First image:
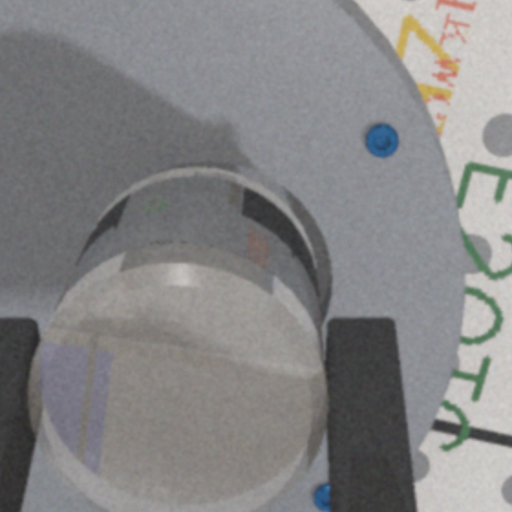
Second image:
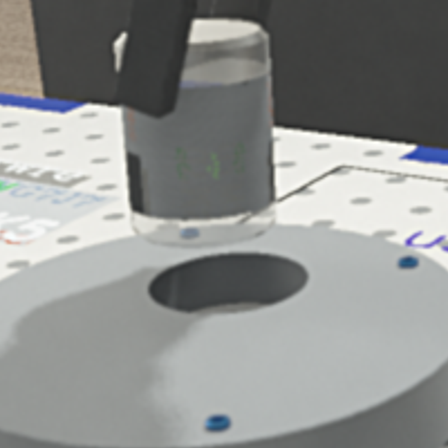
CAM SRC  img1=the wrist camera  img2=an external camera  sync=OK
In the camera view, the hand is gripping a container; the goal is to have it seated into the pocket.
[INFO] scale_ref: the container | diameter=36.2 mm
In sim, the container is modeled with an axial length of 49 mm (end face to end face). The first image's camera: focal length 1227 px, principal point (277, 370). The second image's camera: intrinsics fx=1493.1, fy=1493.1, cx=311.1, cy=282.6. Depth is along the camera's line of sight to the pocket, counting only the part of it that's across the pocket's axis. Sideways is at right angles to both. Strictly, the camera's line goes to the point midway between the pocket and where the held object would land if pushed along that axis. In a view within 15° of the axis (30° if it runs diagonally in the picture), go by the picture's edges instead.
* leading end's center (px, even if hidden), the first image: (200, 278)
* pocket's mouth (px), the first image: (212, 279)
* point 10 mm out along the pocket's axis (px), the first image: (204, 300)
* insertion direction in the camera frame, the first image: [0.07, -0.40, 0.91]
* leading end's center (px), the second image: (204, 228)
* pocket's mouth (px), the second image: (228, 281)
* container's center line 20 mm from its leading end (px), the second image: (199, 149)
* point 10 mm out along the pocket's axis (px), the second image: (224, 244)
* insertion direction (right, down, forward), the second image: [0.07, 0.92, 0.38]
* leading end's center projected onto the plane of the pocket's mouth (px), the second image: (209, 280)
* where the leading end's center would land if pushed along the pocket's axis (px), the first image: (211, 250)
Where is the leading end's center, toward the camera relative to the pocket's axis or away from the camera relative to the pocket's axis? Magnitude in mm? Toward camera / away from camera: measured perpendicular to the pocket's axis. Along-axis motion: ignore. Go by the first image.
4.7 mm toward
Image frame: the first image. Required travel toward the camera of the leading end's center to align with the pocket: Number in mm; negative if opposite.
-4.7
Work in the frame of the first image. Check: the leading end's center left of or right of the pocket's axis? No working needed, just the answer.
left
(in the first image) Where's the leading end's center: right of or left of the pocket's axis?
left
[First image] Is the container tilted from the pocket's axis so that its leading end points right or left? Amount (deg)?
4 degrees left
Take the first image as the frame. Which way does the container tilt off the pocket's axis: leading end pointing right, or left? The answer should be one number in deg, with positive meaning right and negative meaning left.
-4
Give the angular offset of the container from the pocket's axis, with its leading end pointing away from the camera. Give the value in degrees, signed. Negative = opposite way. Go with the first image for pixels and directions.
1
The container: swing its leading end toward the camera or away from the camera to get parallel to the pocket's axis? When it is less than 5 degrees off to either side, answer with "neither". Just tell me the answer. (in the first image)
neither
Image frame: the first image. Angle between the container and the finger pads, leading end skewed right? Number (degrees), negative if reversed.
0
